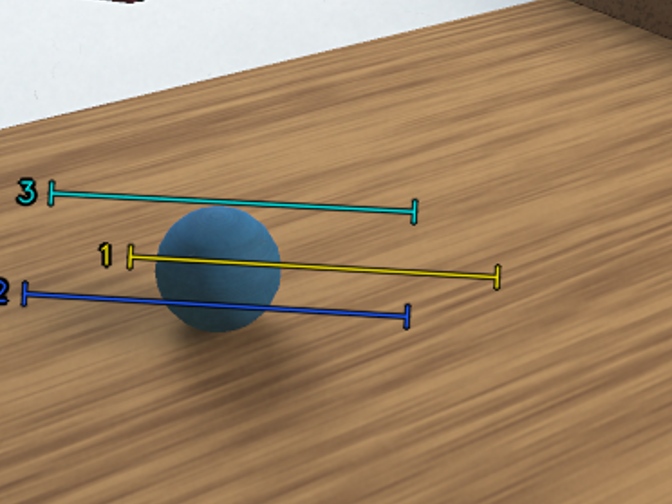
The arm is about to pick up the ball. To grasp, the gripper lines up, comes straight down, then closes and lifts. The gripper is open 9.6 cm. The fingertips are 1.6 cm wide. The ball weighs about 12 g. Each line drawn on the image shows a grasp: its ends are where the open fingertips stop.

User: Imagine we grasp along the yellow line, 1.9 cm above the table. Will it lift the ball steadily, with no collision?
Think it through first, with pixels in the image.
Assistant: Open fingertips: (130, 256) and (497, 277)
Way in: clear.
The fingers overlap it by 1.4 cm from their tips.
Width at the pads: 3.2 cm
Once gripped, the pads press on it about 10° from head-on.
Weight: about 12 g
Center of mass: (218, 269), 0.0 cm horizontally from the middle of where it's gripped
The pads can hold that.
Answer: Yes
